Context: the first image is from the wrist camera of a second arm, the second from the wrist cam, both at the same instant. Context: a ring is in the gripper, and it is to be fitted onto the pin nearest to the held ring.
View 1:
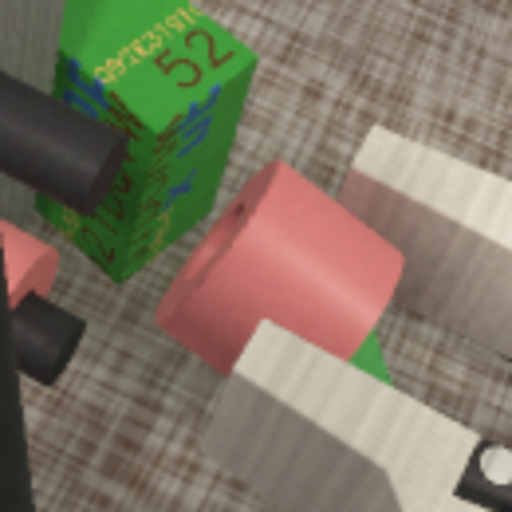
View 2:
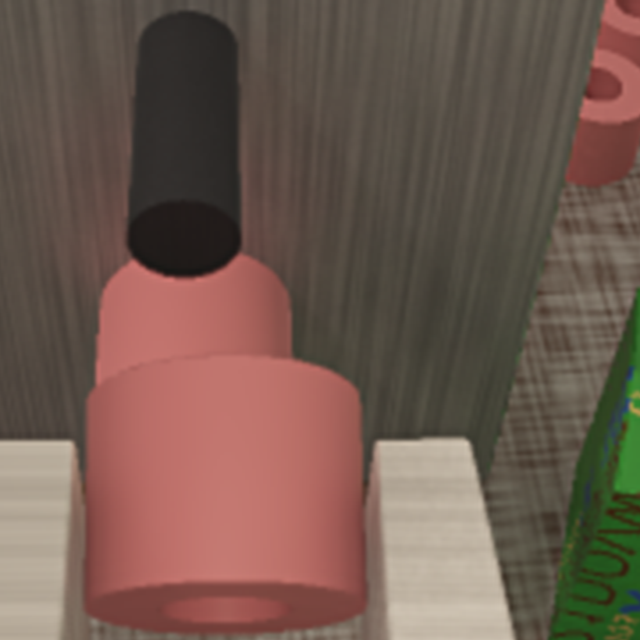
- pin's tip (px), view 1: [106, 176]
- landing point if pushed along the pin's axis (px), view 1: [114, 186]
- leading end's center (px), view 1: [216, 240]
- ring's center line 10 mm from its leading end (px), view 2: [224, 505]
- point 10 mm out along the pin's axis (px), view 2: [182, 320]
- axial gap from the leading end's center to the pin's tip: 14.7 mm
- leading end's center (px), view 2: [223, 402]
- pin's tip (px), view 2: [183, 240]
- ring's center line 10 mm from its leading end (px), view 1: [278, 287]
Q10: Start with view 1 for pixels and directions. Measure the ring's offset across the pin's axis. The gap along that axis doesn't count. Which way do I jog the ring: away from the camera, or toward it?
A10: toward
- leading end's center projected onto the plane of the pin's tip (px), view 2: [223, 284]
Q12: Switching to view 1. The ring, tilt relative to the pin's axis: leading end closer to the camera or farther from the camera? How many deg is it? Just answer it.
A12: 14 degrees closer
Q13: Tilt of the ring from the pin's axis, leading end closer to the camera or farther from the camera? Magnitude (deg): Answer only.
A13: 14 degrees closer
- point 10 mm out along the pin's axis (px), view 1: [178, 214]
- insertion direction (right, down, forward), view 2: [0.02, -0.80, 0.60]
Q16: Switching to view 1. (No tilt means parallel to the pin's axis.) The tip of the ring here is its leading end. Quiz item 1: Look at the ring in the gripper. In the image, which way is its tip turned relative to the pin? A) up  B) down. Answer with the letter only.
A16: A
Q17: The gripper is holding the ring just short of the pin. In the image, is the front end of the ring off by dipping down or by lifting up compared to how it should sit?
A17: up
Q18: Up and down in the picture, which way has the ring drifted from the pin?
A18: Down
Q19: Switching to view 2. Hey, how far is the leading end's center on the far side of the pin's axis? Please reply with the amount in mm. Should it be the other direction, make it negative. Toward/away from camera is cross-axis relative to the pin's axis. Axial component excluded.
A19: +6.4
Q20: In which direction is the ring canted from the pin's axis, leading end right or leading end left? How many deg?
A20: 1 degree left
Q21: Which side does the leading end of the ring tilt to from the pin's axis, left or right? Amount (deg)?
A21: 1 degree left
